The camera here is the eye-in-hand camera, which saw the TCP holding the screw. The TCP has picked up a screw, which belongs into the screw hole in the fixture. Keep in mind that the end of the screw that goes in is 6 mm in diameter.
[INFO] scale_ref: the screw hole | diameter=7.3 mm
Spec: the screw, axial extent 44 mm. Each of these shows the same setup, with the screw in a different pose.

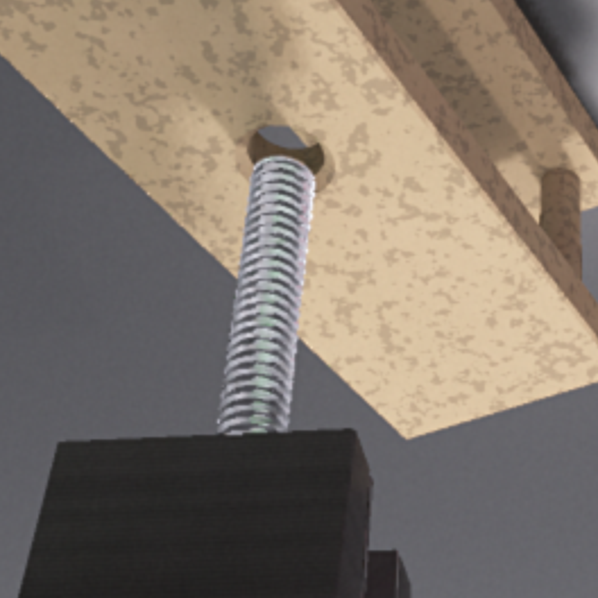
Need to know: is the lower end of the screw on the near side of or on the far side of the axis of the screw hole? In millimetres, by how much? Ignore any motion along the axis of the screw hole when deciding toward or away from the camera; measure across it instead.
0.0 mm
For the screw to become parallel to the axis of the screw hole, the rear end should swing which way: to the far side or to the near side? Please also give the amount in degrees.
0 deg

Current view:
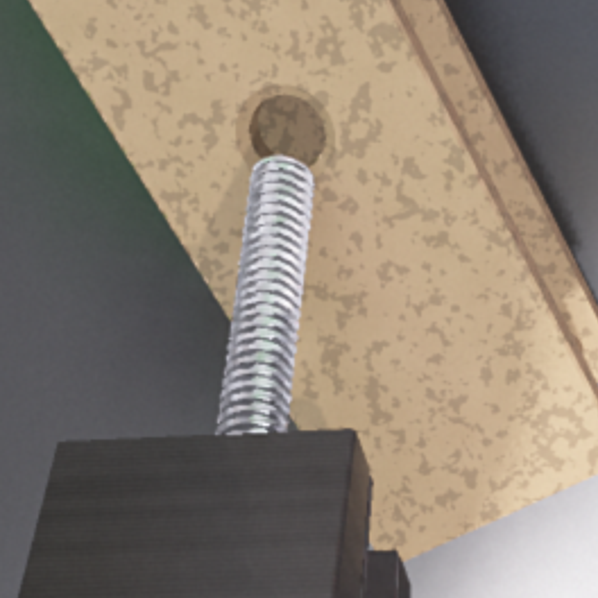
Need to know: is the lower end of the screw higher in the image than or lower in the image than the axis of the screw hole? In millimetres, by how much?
3.1 mm lower
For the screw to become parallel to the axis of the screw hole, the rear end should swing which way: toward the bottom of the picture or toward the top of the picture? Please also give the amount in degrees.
33 deg up

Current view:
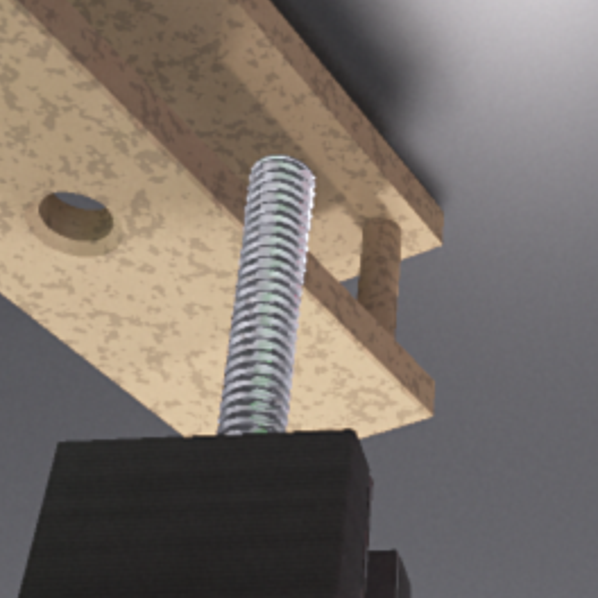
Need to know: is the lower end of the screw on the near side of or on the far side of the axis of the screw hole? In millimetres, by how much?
16.1 mm to the near side
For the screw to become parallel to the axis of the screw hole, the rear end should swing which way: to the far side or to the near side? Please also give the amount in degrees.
0 deg

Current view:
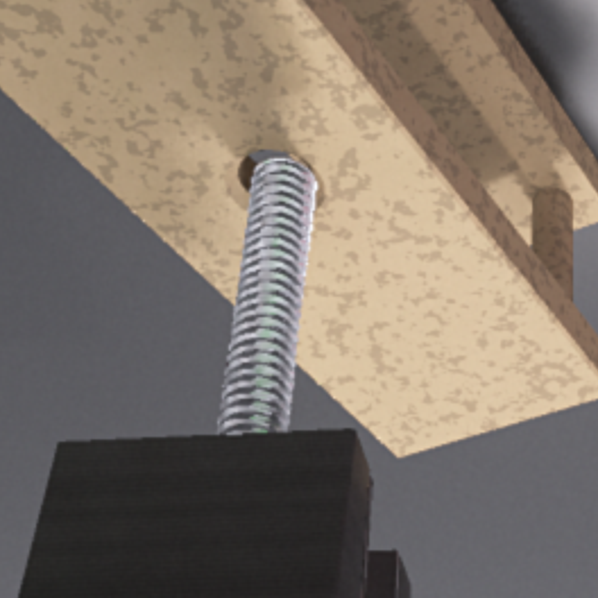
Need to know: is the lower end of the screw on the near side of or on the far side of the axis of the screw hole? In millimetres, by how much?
1.6 mm to the near side
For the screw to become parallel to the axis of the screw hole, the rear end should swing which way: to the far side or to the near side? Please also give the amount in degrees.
0 deg

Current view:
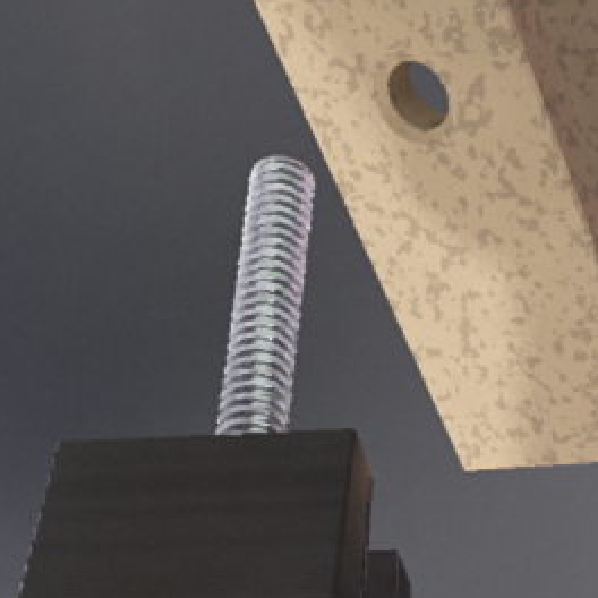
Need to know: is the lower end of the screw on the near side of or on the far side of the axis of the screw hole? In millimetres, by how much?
1.8 mm to the far side
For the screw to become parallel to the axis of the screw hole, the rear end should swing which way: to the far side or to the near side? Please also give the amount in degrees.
8 deg to the far side

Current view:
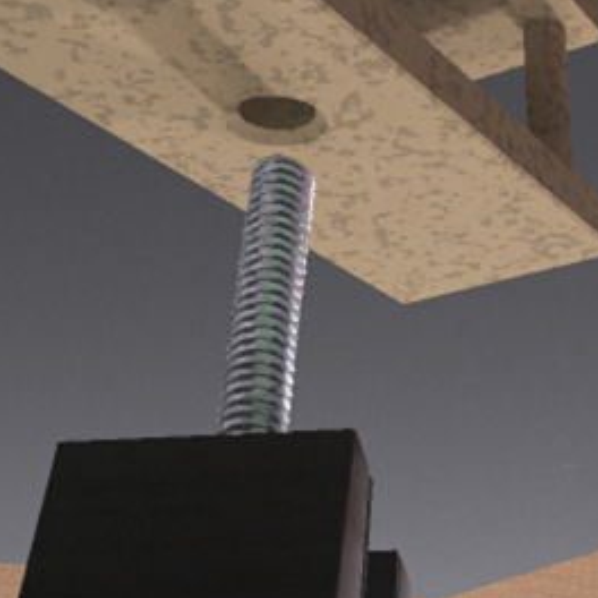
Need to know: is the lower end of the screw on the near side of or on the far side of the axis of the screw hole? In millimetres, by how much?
1.9 mm to the far side
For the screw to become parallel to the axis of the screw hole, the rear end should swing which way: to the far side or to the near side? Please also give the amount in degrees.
17 deg to the far side

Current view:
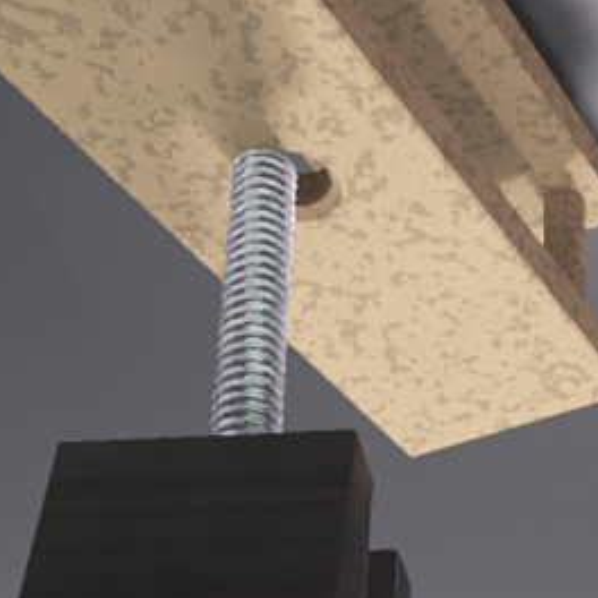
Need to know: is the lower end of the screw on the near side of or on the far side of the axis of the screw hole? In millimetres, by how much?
2.3 mm to the near side
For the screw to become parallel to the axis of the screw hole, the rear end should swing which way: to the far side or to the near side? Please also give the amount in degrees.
1 deg to the near side

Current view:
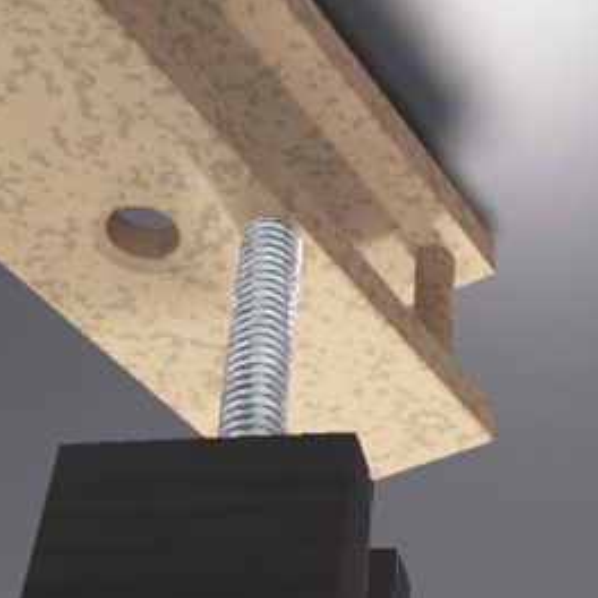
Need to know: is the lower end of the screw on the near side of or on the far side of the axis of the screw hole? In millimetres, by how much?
4.4 mm to the near side
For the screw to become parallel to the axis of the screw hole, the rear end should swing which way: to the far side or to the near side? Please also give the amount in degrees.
8 deg to the far side
